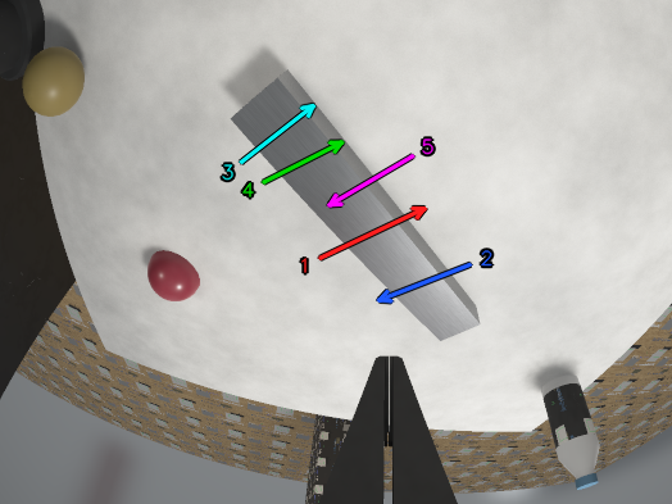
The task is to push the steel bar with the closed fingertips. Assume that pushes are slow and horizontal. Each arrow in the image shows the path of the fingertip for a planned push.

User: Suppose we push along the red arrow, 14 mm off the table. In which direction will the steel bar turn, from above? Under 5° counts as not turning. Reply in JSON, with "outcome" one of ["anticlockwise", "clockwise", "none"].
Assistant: {"outcome": "clockwise"}
